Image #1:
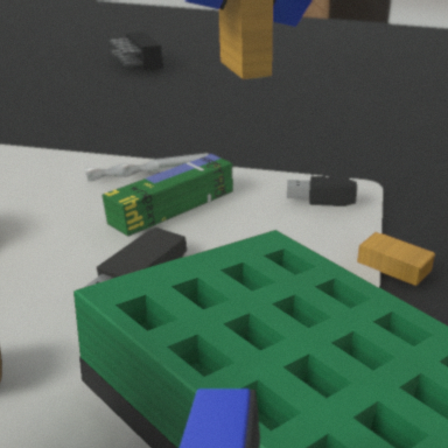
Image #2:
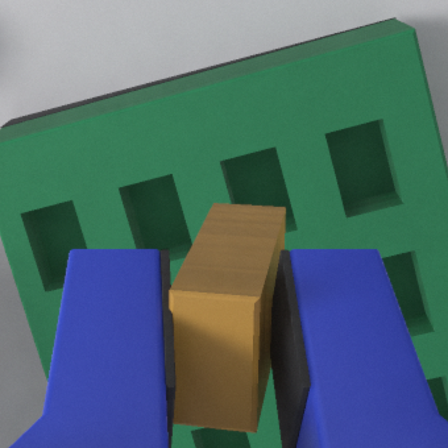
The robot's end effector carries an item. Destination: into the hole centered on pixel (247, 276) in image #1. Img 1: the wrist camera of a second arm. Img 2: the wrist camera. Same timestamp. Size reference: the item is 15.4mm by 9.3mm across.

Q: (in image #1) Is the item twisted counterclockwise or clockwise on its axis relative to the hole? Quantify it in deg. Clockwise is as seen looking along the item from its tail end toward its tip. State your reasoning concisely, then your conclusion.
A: Across its tip, its midline runs from (233, 71) to (258, 68)
Matched to the hole, that would run from (235, 72) to (256, 67)
So it's rolled about 16° clockwise
=> 16° clockwise

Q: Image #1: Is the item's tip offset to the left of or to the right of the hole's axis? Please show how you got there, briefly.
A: Tip at (246, 69), hole at (247, 276)
Gap along the axis ≈ 65.9 mm
Pushed straight in, it lands at (232, 267)
Its miss has a component of 16.1 px left
Scale that way ≈ 2.85 px/mm
Offset = 16.1 / 2.85 = 5.6 mm
=> left

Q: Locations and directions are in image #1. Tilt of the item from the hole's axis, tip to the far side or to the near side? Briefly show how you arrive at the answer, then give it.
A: If it were straight, the item would be seen about 78° from end-on
It's seen about 72° from end-on
Its tail end leans 78 - 72 = 6° to the near side, so its tip points to the far side
=> far side

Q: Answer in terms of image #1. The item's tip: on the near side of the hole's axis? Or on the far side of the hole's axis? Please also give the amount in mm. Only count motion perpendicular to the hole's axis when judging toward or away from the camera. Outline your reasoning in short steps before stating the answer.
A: Image #1: tip at (246, 69), hole at (247, 276)
Image #2: tip at (248, 259), hole at (258, 195)
Let g be the gap along the axis, d the offset away from image #1's camera, and s the offset to the right in image #1
s ≈ -5.7 mm
In image #1 it looks 60.0 mm out along the axis: 0.87 g + 0.49 d + 0.01 s = 60.0
In image #2 it looks 8.3 mm out along the axis: 0.24 g - 0.82 d + 0.52 s = 8.3
Solving: g = 65.9 mm, d = 5.6 mm
=> 5.6 mm to the far side
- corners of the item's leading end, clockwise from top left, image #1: (223, 63), (248, 60), (269, 76), (243, 79)
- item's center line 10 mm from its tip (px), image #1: (245, 33)
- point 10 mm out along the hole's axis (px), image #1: (249, 250)
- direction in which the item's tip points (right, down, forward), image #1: [-0.06, 0.74, 0.67]
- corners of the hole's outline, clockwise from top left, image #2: (219, 161), (275, 146), (297, 230), (242, 243)
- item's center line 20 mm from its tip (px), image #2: (227, 320)
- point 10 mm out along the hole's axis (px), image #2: (259, 208)
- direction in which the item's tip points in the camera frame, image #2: [0.24, -0.28, 0.93]
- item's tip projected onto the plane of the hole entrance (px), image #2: (245, 158)
